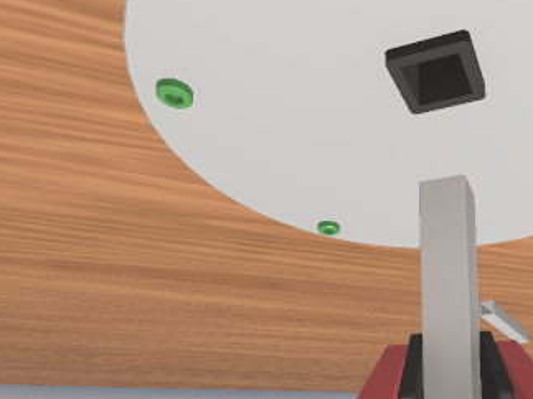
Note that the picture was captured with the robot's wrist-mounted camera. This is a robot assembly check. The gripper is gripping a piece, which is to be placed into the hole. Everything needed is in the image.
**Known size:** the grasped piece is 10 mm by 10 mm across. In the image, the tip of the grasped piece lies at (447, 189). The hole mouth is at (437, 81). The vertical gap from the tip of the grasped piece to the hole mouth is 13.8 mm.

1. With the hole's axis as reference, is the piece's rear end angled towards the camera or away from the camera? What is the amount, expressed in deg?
0°
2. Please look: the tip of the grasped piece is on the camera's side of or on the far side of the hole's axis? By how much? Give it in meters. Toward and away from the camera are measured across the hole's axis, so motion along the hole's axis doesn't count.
far side, 0.0154 m
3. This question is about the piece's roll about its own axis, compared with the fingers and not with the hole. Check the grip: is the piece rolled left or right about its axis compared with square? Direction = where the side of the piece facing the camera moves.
left
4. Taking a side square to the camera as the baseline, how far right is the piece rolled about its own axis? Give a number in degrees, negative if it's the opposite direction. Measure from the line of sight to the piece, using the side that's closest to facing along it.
-14
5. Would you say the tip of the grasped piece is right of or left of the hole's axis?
right
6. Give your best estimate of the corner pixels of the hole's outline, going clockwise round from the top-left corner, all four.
(399, 67), (458, 52), (472, 93), (419, 106)
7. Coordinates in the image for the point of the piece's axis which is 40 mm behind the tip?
(452, 373)
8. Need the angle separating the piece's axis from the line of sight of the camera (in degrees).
62°
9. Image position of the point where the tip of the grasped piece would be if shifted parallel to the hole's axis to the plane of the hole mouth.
(444, 131)
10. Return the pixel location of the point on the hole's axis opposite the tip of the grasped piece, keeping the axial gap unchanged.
(440, 147)
